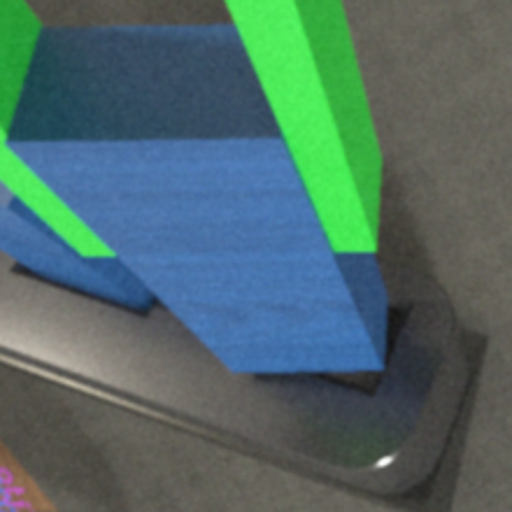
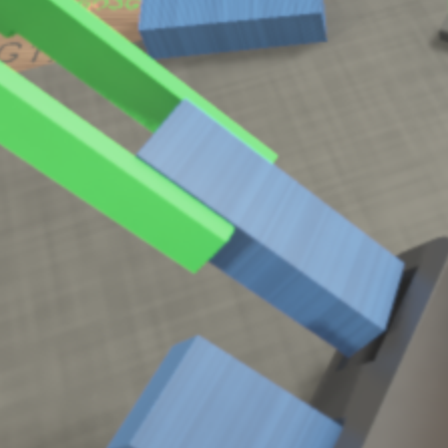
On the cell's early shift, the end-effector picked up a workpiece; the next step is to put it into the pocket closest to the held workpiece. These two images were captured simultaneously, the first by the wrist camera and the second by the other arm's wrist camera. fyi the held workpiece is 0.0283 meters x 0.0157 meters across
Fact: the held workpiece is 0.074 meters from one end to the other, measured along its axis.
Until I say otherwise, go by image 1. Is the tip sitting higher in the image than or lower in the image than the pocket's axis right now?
lower
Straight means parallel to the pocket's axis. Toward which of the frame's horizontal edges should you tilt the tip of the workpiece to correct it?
Toward the top edge
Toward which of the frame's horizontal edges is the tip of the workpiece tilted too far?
Toward the bottom edge
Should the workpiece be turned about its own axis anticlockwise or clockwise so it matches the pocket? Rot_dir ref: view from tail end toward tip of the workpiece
clockwise
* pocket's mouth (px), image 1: [318, 323]
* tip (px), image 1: [312, 333]
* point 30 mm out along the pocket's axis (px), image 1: [268, 264]
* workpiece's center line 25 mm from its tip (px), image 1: [278, 277]
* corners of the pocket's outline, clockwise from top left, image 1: [270, 264], [403, 307], [369, 387], [232, 339]
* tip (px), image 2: [377, 309]
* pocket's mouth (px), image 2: [377, 317]
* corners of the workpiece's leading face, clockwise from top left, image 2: [371, 290], [404, 263], [384, 330], [349, 357]
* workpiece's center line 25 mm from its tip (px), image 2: [306, 258]
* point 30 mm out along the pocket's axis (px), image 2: [294, 256]
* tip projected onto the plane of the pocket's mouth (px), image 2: [383, 314]
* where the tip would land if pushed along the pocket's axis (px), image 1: [316, 336]
